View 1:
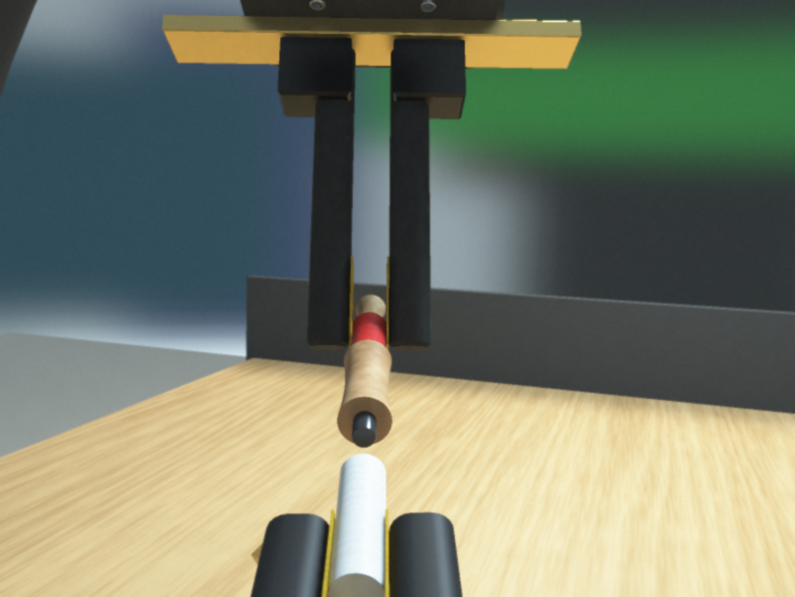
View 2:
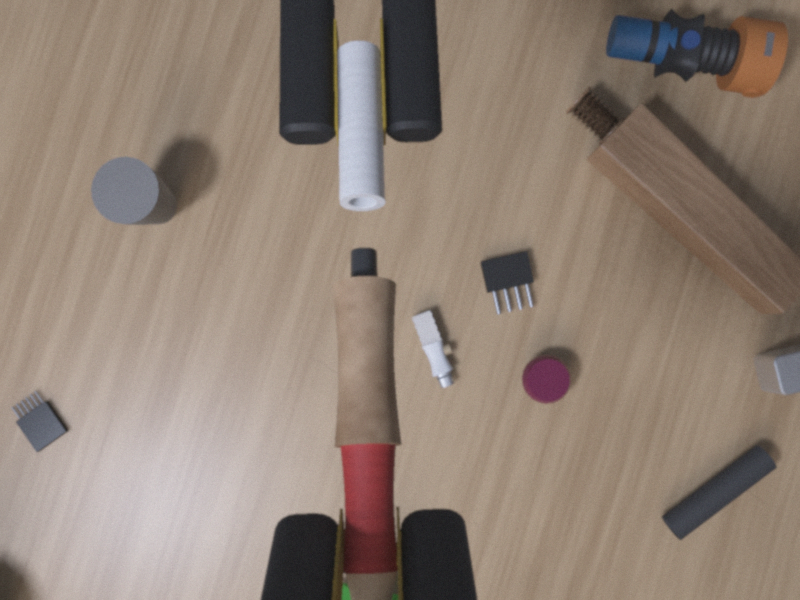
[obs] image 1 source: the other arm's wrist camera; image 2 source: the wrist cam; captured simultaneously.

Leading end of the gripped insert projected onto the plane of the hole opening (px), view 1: [362, 466]
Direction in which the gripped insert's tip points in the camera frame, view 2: [-0.03, -0.96, 0.26]
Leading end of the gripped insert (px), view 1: [363, 437]
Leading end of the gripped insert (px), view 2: [363, 251]
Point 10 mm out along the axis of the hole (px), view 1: [363, 448]
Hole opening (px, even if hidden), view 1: [362, 473]
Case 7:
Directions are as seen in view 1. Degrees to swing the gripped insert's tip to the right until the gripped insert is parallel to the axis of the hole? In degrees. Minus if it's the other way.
0
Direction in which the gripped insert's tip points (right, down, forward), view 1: [0.02, 0.35, -0.94]
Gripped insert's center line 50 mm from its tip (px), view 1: [368, 345]
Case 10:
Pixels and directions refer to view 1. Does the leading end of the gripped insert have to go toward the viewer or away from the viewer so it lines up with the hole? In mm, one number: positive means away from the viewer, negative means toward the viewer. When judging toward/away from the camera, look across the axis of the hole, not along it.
2
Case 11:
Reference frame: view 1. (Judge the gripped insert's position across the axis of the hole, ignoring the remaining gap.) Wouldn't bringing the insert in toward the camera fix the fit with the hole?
No
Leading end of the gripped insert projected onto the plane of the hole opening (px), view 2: [362, 199]
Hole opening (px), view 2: [362, 202]
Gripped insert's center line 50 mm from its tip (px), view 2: [369, 501]
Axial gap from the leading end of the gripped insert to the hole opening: 12 mm
